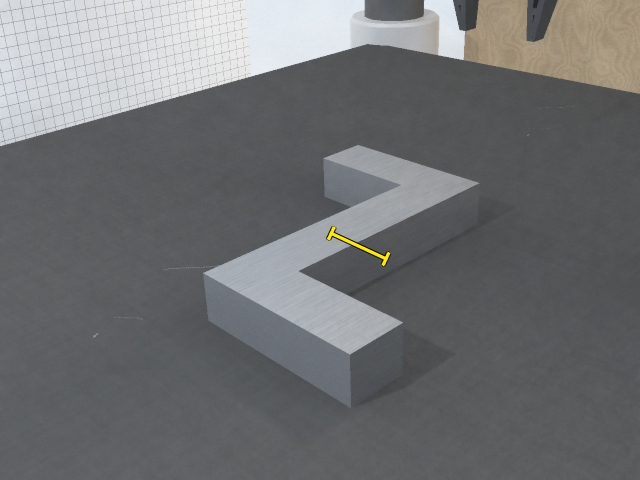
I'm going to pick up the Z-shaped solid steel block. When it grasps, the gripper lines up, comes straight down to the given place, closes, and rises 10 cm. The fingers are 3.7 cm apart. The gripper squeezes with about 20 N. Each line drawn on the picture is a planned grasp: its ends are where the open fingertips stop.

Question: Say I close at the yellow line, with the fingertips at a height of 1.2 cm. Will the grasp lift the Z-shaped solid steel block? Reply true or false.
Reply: true
